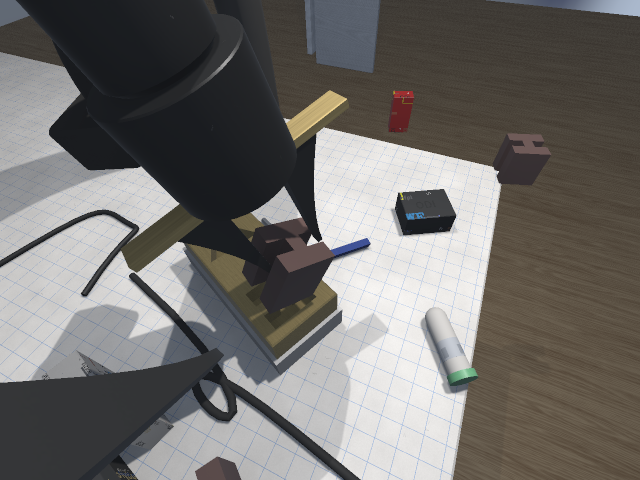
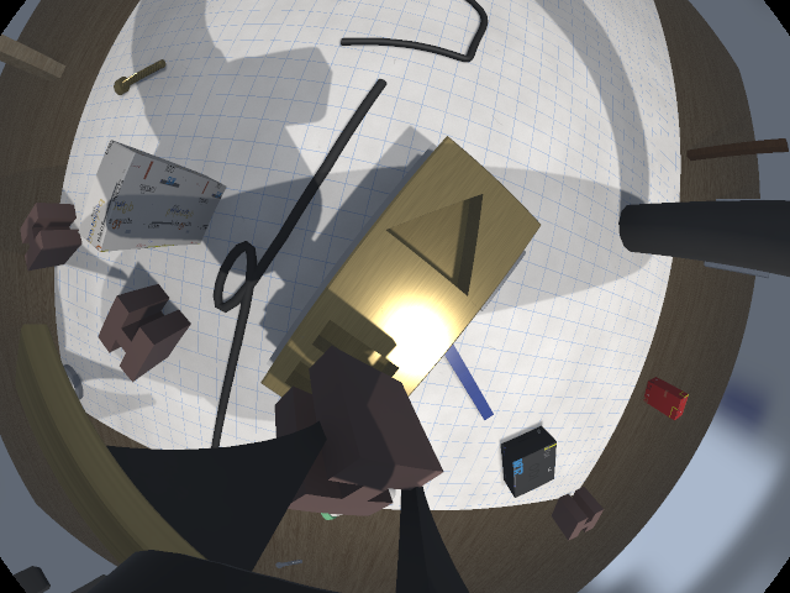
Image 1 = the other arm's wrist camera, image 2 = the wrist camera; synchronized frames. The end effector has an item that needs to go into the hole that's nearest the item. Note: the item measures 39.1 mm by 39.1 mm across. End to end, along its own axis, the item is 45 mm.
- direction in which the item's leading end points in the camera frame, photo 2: [-0.31, -0.50, 0.81]
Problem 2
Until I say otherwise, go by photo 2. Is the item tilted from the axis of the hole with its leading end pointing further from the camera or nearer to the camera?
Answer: nearer
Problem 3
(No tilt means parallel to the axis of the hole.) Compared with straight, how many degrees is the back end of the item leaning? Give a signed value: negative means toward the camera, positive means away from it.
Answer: +18°
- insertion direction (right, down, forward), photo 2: [-0.12, -0.19, 0.98]
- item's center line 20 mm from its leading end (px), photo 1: [285, 266]
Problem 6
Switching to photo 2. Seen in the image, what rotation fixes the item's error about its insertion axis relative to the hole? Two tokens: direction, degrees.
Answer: anticlockwise 4
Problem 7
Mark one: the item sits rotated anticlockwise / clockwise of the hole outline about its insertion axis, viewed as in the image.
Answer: clockwise
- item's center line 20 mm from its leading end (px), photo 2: [348, 433]
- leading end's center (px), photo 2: [338, 394]
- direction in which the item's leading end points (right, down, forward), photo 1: [-0.36, 0.67, 0.65]
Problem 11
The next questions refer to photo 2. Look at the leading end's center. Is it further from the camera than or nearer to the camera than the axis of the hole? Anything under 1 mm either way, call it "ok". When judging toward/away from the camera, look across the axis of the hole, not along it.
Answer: ok
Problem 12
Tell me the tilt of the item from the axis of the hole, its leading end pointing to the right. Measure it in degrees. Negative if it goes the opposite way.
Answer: -15
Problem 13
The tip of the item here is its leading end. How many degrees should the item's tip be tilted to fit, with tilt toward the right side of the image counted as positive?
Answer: 15°
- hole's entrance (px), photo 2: [341, 376]
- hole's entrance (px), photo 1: [280, 295]
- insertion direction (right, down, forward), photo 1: [0.02, 0.61, 0.79]
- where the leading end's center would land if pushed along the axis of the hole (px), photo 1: [280, 295]
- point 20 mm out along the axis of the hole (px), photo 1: [277, 282]
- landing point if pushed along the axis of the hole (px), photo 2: [341, 376]
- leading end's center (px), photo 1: [277, 283]
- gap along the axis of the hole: 17.6 mm
